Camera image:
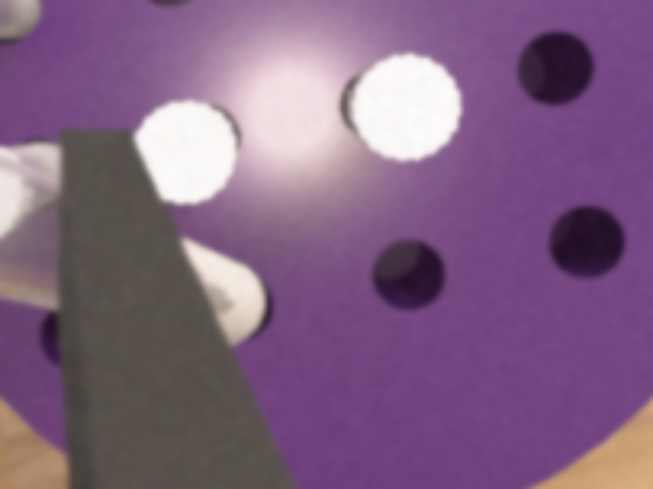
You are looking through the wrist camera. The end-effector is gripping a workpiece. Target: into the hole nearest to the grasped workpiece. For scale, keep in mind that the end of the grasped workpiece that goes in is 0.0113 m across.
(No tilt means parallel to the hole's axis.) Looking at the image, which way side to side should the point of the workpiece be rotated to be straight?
Left

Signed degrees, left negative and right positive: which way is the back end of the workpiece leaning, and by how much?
-12.3°

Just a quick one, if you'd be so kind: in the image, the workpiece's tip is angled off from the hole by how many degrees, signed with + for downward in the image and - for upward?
+12.5°

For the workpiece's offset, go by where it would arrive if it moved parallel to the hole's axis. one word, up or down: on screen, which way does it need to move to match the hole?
down

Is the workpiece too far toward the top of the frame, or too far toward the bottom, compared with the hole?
Too far toward the top
